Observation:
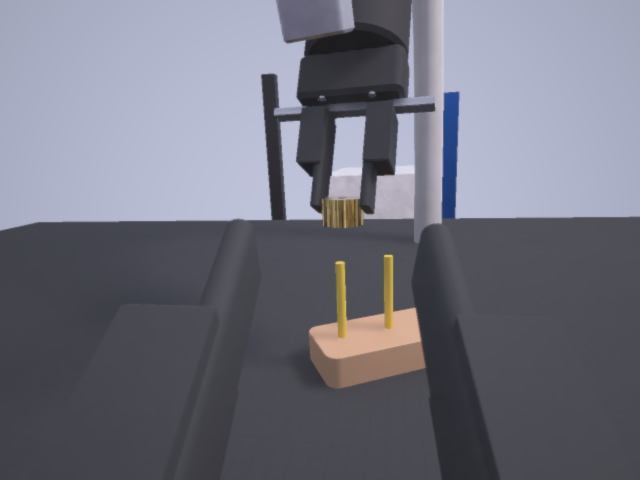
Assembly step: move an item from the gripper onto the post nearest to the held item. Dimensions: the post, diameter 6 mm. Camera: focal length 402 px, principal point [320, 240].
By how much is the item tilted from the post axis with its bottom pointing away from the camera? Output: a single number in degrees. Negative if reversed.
-2
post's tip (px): [339, 262]
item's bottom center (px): [342, 224]
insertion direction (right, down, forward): [0.04, 0.97, 0.23]
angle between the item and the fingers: 23 deg
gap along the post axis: 23.9 mm
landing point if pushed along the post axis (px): [344, 259]
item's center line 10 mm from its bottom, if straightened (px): [342, 209]
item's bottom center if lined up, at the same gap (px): [338, 227]
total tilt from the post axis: 2 deg
